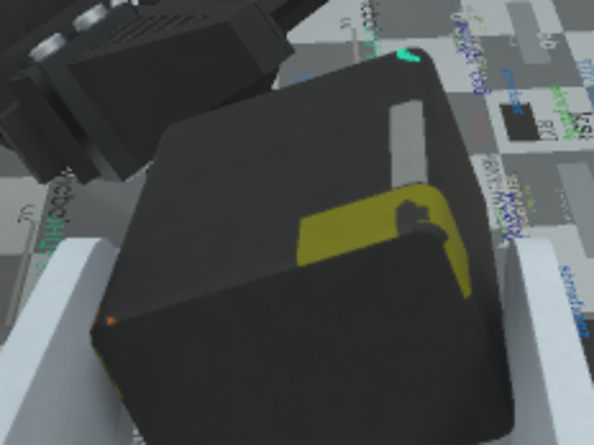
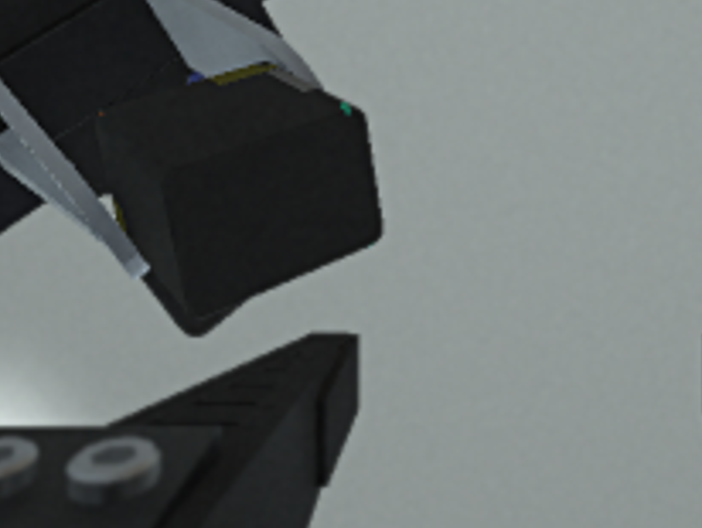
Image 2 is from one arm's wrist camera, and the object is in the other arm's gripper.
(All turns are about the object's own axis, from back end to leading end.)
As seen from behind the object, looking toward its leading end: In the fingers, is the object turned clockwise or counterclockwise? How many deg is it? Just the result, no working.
counterclockwise, 20 degrees
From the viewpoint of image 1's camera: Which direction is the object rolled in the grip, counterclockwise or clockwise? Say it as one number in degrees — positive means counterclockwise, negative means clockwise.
20
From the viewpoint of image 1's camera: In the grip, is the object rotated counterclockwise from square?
yes
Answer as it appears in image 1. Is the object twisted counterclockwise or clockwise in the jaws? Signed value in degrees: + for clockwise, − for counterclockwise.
-20
